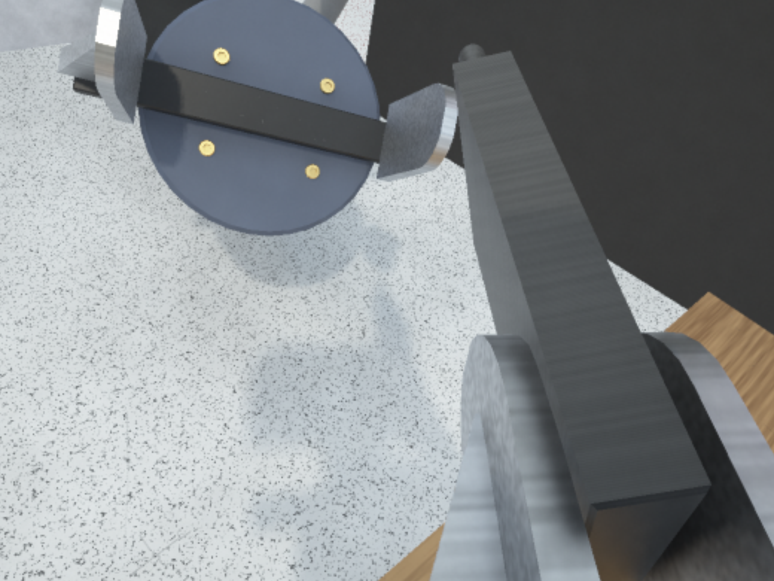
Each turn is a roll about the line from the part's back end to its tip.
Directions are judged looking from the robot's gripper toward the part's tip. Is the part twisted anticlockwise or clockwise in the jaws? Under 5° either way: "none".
anticlockwise
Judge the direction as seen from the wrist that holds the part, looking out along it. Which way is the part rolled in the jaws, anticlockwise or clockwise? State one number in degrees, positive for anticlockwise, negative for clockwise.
+14
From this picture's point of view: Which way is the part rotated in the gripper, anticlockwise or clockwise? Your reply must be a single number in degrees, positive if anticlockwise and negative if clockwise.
+14
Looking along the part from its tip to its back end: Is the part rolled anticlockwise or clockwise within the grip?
clockwise
